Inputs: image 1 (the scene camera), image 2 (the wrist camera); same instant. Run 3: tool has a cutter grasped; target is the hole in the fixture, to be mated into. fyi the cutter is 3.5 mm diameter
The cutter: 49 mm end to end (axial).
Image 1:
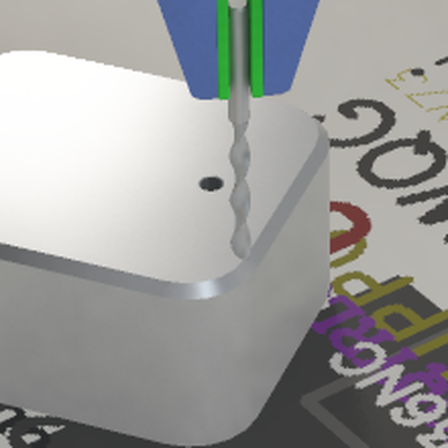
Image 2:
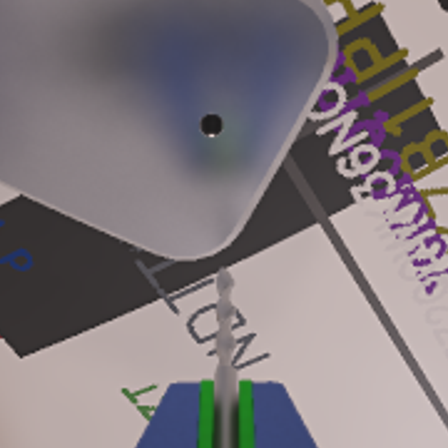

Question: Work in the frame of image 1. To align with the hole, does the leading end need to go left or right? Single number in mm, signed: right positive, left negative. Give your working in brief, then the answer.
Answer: Leading end at (240, 254), hole at (211, 183)
Gap along the axis ≈ 5.3 mm
Pushed straight in, it lands at (241, 280)
Its miss has a component of 28.4 px right
Scale that way ≈ 6.01 px/mm
Offset = 28.4 / 6.01 = 4.7 mm
Answer: -4.7
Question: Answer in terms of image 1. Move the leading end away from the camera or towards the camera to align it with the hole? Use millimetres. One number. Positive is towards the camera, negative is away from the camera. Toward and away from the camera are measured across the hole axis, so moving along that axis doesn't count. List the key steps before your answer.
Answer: Image 1: leading end at (240, 254), hole at (211, 183)
Image 2: leading end at (226, 274), hole at (211, 125)
Let g be the gap along the axis, d the offset away from image 1's camera, and s the offset to the right in image 1
s ≈ 4.7 mm
In image 1 it looks -11.7 mm out along the axis: 0.8 g + 0.59 d = -11.7
In image 2 it looks 27.0 mm out along the axis: 0.39 g - 0.92 d + 0.04 s = 27.0
Solving: g = 5.2 mm, d = -26.9 mm
Answer: -26.9
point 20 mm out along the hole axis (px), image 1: (209, 86)
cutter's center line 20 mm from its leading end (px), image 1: (239, 155)
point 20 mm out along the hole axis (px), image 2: (209, 177)
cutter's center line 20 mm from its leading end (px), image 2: (226, 343)
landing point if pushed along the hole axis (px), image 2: (225, 258)
